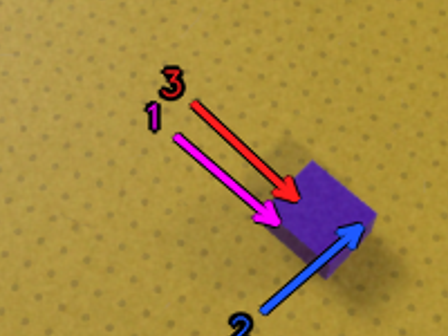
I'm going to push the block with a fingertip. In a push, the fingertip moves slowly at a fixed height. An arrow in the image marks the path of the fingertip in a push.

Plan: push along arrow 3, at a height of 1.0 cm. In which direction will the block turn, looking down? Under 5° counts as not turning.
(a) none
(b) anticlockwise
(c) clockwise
a
